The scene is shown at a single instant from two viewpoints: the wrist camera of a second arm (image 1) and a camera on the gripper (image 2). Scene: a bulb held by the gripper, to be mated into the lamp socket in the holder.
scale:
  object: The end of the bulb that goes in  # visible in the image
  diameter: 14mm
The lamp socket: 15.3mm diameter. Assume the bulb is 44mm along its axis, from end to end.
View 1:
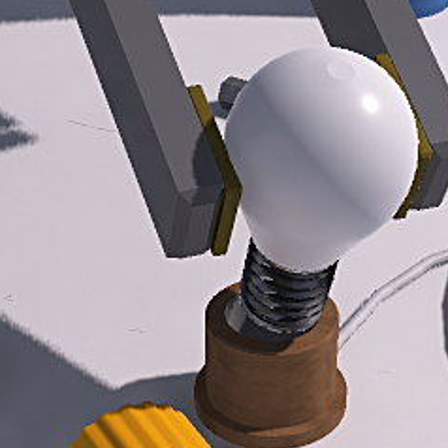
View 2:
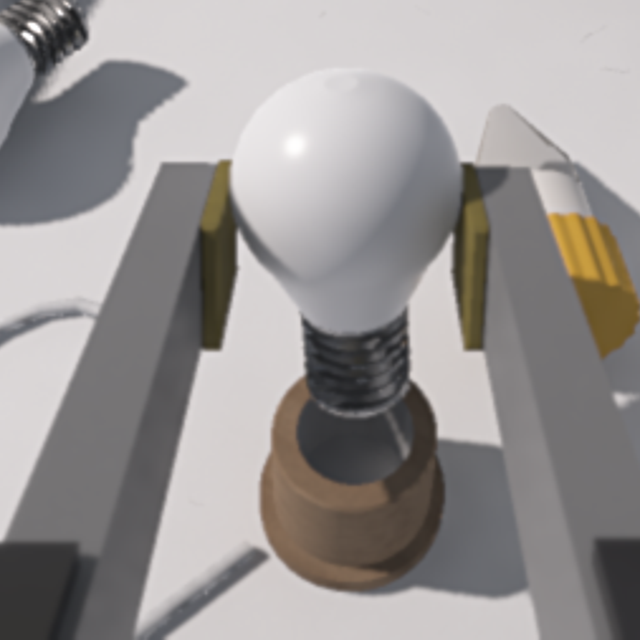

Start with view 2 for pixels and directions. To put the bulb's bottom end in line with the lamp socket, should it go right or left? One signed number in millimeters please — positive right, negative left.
-0.2
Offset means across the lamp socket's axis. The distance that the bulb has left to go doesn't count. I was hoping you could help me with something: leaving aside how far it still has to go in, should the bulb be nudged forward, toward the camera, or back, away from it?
forward
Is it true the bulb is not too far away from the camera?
No
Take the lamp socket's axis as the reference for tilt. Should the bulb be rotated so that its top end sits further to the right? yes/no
yes
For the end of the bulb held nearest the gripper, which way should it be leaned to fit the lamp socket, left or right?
right
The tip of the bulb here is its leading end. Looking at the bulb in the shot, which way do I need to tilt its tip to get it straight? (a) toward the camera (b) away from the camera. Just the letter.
b
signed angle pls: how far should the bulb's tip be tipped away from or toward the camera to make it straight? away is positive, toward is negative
+14.2°
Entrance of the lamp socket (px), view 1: [272, 313]
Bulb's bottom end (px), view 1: [280, 302]
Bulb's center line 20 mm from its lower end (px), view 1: [305, 206]
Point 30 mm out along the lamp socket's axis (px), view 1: [276, 142]
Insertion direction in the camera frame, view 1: [-0.01, 0.70, 0.71]
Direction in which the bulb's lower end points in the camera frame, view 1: [-0.17, 0.53, 0.83]
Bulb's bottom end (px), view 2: [358, 380]
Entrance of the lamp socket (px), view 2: [354, 429]
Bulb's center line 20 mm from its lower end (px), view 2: [351, 255]
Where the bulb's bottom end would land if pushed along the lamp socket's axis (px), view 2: [357, 401]
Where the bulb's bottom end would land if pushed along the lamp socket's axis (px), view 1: [280, 327]
